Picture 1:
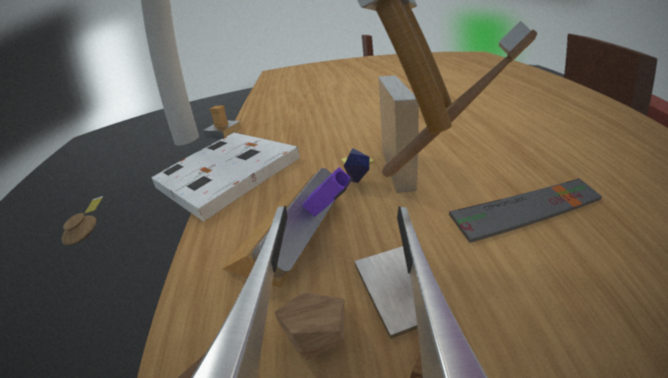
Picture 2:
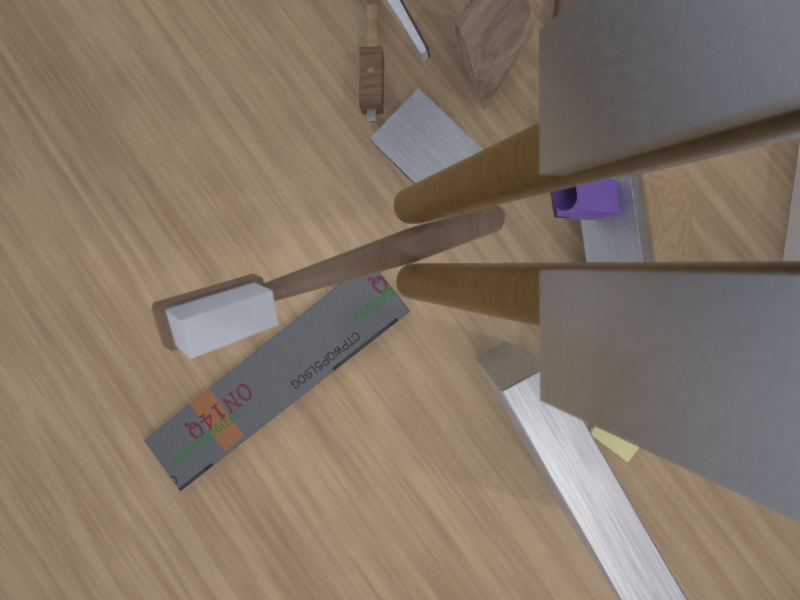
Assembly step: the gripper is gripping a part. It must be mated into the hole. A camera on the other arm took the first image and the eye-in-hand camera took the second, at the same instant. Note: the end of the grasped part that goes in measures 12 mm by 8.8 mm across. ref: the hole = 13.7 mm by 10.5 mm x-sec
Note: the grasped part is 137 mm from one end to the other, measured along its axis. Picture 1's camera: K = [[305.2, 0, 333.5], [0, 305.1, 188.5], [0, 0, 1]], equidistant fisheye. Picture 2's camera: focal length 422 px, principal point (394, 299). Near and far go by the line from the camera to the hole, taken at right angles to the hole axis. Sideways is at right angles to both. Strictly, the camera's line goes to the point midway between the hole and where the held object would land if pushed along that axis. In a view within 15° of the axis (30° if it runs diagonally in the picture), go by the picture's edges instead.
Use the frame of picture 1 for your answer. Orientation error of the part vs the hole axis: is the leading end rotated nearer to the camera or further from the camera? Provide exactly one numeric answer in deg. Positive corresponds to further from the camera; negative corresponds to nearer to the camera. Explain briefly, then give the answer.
Leading end at (385, 174)
50 mm back along its center line: (440, 123)
If it were straight, that would be at (440, 128)
The difference has a component of 5.0 px further from the camera
At about 0.46 px/mm, that's 5.0 / 0.46 = 10.9 mm
Its tail end leans asin(10.9 / 50) = 13° that way, so its leading end points nearer to the camera
=> -13

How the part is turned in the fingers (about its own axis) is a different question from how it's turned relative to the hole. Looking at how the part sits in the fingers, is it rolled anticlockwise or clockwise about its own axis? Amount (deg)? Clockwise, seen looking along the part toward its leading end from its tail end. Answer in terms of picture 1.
clockwise, 12°

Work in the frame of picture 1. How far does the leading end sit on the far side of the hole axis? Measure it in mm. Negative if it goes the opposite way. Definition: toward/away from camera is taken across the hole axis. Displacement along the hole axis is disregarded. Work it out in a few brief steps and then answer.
Picture 1: leading end at (385, 174), hole at (342, 178)
Picture 2: leading end at (499, 216), hole at (564, 194)
Let g be the gap along the axis, d the offset away from picture 1's camera, and s the offset downward in picture 1
s ≈ 16.5 mm
In picture 1 it looks 23.5 mm out along the axis: 0.8 g + 0.6 d - 0.03 s = 23.5
In picture 2 it looks 12.4 mm across the axis (down is positive): 0.98 d + 0.21 s = 12.4
Solving: g = 23.2 mm, d = 9.1 mm
=> 9.1

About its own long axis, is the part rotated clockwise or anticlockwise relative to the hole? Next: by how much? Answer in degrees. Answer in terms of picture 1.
clockwise, 20°

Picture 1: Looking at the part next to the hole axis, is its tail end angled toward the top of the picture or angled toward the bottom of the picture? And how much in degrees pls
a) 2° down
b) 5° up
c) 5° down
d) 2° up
d

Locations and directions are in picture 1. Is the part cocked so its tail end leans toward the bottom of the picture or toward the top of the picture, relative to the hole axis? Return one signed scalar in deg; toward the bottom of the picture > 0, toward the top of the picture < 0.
-2

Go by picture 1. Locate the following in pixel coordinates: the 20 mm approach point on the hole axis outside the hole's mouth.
(360, 162)

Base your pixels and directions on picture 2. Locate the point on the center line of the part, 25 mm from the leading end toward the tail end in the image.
(464, 228)

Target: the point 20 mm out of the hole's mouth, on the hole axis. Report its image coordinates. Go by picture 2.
(539, 191)

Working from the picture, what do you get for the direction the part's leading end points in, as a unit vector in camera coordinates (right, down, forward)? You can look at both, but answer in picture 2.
[0.71, -0.31, 0.63]

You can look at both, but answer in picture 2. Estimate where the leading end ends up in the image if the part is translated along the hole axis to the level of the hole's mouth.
(529, 218)

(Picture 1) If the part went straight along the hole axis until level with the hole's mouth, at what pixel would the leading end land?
(363, 191)

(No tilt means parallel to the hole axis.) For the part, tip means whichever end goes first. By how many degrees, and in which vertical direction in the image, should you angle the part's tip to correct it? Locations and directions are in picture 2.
12° down

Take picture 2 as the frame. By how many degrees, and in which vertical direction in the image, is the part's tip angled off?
12° up
